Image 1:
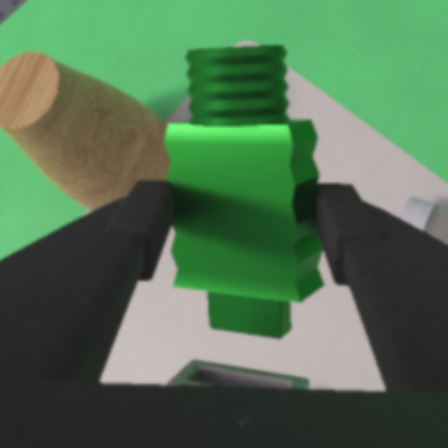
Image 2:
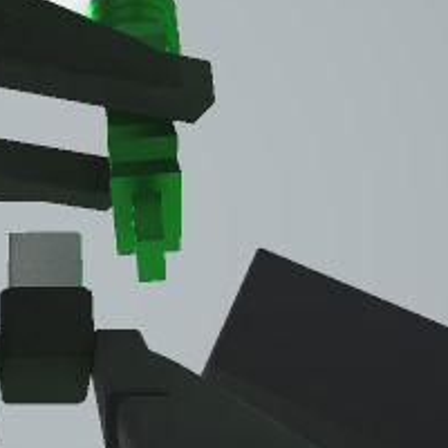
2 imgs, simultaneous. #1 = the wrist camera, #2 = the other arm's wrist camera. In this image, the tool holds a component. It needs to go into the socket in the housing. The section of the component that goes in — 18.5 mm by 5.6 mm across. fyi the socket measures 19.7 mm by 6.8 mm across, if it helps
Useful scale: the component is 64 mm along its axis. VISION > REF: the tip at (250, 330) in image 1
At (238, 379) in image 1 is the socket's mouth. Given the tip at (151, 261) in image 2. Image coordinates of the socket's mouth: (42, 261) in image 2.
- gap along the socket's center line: 2.0 mm
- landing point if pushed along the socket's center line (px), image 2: (151, 271)
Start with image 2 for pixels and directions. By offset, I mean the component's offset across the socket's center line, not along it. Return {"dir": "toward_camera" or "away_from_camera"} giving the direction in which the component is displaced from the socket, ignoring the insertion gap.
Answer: {"dir": "away_from_camera"}
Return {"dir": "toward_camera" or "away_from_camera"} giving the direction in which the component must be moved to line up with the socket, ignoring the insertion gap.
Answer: {"dir": "toward_camera"}
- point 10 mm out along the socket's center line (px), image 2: (41, 214)
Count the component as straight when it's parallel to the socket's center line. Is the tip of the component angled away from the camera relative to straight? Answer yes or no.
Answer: no
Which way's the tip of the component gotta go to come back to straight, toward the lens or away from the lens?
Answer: Away
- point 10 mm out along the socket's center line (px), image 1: (238, 331)
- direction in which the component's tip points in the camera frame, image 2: [0.01, 0.88, -0.48]
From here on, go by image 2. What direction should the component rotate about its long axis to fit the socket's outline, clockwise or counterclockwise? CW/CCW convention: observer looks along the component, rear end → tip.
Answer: counterclockwise
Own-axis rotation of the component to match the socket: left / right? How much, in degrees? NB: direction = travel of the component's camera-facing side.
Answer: right, 8°
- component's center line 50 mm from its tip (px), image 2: (134, 59)
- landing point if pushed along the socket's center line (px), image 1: (249, 339)
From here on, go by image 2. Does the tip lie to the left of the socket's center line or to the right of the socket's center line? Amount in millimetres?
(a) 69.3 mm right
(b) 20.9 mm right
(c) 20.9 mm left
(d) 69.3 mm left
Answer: b
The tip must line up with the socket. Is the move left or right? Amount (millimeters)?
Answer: left, 20.9 mm
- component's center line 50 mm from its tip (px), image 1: (238, 110)
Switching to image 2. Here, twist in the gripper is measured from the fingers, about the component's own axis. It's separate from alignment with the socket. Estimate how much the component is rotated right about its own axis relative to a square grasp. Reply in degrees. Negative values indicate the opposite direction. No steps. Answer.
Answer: -28
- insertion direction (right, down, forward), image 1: [0.00, 1.00, 0.10]
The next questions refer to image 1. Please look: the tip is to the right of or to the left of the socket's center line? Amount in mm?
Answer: right, 2.4 mm
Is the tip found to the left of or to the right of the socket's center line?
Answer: right
